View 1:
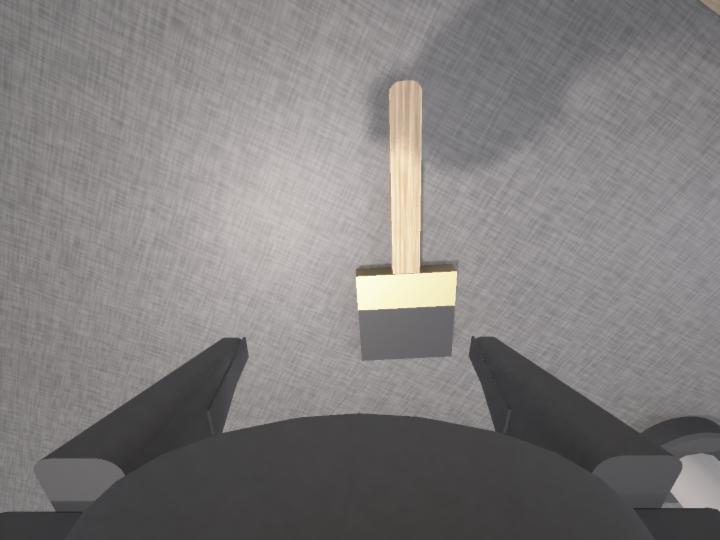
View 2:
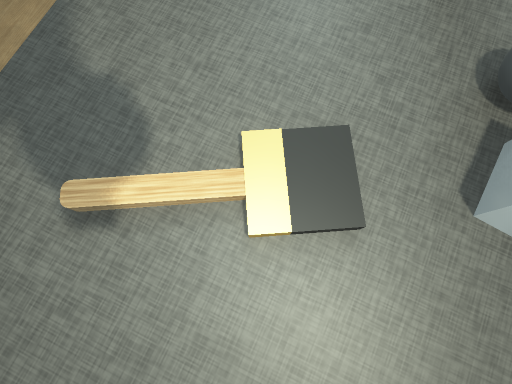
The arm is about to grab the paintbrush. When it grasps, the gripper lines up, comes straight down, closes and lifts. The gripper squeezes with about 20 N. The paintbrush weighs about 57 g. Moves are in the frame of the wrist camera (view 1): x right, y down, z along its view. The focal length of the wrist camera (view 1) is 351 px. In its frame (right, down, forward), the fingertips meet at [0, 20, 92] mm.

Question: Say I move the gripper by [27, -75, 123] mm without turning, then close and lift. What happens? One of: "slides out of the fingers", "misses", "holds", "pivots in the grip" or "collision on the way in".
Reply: holds

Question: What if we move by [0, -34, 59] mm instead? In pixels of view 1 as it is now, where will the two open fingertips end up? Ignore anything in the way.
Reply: [291, 236] and [426, 236]
